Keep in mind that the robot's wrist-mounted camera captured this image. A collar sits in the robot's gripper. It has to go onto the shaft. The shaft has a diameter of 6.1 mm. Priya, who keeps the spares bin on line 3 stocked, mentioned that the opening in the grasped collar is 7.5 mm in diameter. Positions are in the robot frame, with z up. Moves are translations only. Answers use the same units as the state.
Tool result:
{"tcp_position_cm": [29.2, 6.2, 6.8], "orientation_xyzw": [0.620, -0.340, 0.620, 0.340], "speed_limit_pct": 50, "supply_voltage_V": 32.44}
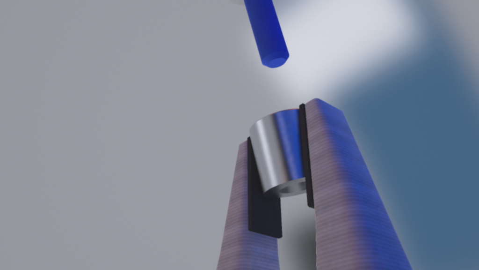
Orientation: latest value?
[0.620, -0.340, 0.620, 0.340]

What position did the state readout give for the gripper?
[29.2, 6.2, 6.8]
